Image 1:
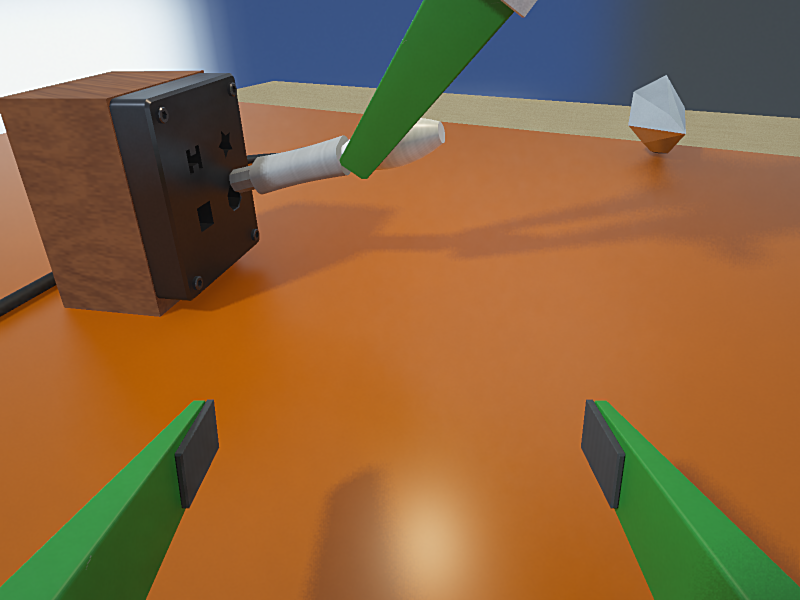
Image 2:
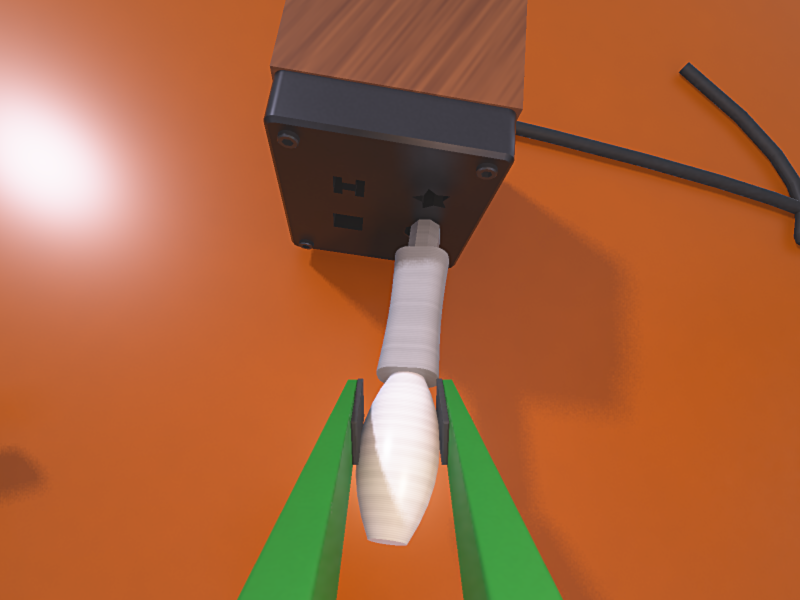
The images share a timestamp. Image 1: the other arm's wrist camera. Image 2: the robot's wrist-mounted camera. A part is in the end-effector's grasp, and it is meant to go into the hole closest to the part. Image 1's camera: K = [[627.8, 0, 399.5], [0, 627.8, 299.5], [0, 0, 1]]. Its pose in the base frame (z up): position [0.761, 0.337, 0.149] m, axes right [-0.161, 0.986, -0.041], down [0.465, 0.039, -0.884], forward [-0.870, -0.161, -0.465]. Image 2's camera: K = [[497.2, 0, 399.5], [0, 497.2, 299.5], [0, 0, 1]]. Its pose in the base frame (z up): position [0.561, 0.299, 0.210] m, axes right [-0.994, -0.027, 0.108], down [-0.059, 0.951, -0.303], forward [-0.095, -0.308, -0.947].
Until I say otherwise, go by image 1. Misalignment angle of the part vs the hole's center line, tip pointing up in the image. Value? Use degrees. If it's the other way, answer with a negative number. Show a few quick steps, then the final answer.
Tip at (236, 181)
50 mm back along its center line: (352, 153)
If it were straight, that would be at (360, 186)
The difference has a component of 31.5 px up in the image
At about 2.85 px/mm, that's 31.5 / 2.85 = 11.1 mm
Its tail end leans asin(11.1 / 50) = 13° that way, so its tip points down in the image
=> -13
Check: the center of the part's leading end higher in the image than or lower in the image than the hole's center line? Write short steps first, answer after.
Tip at (236, 181), hole at (234, 196)
Gap along the axis ≈ 1.2 mm
Pushed straight in, it lands at (233, 181)
Its miss has a component of 15.1 px up in the image
Scale that way ≈ 2.64 px/mm
Offset = 15.1 / 2.64 = 5.7 mm
=> higher
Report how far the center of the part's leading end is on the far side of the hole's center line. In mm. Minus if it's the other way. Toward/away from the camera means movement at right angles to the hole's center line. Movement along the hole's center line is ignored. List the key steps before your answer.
Image 1: tip at (236, 181), hole at (234, 196)
Image 2: tip at (425, 228), hole at (420, 233)
Let g be the gap along the axis, d the offset away from image 1's camera, and s the offset downward in image 1
s ≈ -5.7 mm
In image 1 it looks 0.5 mm out along the axis: 0.88 g + 0.48 d + 0.01 s = 0.5
In image 2 it looks 1.5 mm across the axis (right is positive): 0.91 d - 0.42 s = 1.5
Solving: g = 1.2 mm, d = -1.0 mm
=> -1.0
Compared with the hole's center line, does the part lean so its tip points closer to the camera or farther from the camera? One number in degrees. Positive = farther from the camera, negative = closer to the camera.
7
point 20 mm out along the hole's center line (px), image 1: (282, 198)
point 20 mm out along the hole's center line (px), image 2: (413, 295)
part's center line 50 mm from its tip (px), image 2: (406, 387)
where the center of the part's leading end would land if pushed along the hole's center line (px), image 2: (426, 225)
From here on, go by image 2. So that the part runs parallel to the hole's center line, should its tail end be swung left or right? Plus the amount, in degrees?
right, 1 degree
